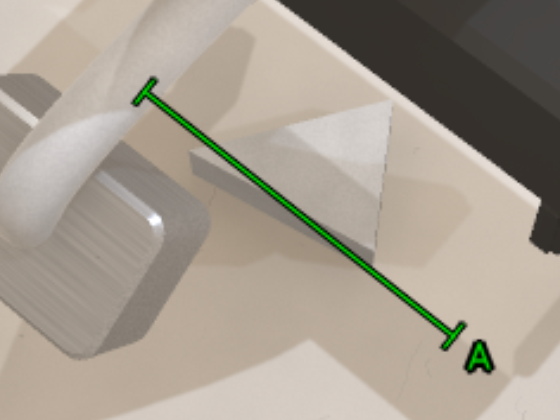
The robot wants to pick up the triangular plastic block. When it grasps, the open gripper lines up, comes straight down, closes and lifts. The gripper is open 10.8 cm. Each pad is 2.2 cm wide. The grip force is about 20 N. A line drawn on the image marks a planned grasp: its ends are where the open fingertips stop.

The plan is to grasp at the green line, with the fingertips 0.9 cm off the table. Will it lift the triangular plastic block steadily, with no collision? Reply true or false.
true
